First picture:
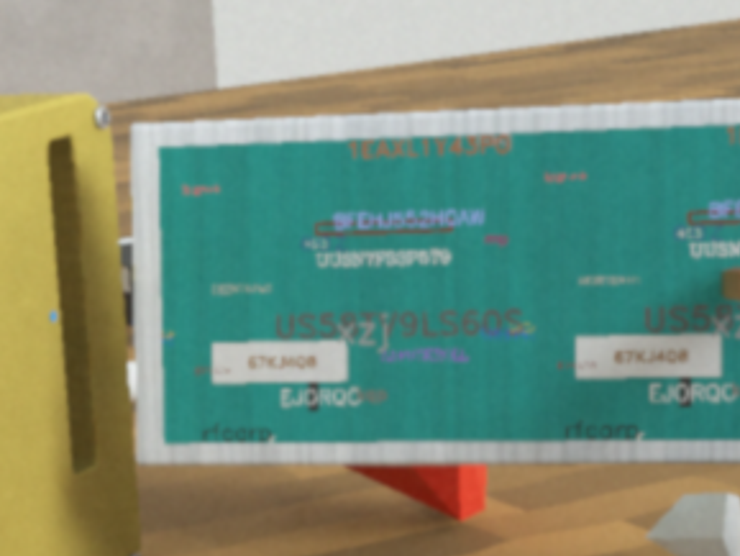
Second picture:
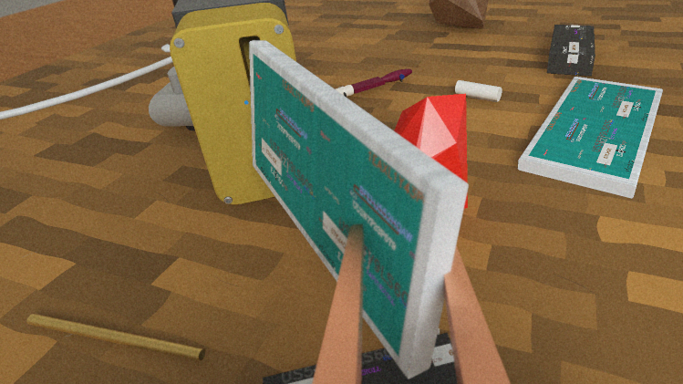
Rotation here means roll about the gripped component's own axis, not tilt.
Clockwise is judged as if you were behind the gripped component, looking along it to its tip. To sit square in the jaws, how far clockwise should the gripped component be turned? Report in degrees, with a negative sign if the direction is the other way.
-11

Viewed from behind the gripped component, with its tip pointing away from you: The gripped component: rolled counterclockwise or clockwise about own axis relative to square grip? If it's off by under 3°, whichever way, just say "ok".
clockwise
